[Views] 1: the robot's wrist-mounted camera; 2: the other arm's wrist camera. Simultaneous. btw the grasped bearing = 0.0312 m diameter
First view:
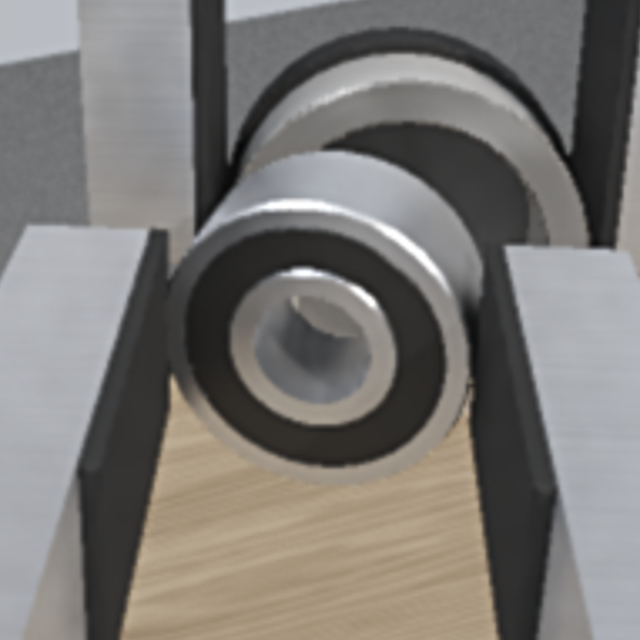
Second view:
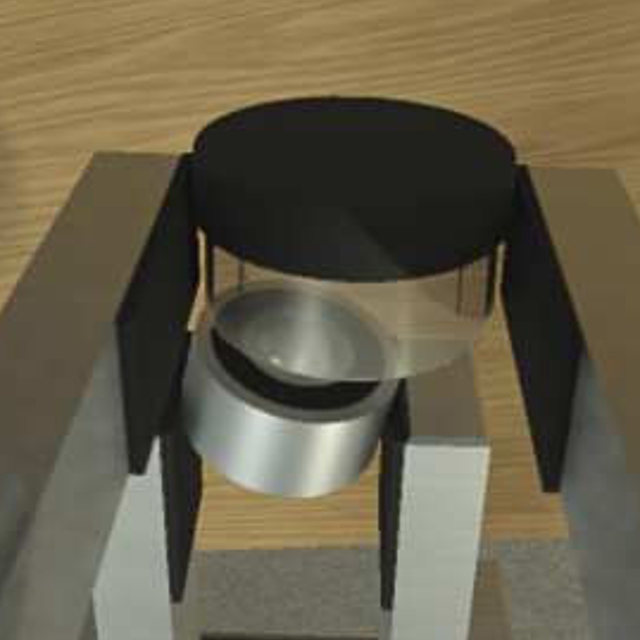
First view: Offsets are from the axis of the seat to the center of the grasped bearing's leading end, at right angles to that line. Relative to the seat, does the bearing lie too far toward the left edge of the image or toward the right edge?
It lies too far toward the left edge.
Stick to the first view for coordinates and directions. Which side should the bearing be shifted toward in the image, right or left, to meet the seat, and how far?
Right, 7.2 mm
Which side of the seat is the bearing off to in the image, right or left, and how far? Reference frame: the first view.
Left, 7.2 mm
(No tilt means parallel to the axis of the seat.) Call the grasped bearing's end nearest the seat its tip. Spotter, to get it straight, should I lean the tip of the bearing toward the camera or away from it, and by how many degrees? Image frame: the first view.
Away from the camera, 5°
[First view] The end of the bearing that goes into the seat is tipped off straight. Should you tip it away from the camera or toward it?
away
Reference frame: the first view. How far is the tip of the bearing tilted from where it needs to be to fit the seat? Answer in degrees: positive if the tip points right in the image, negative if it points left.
+13°
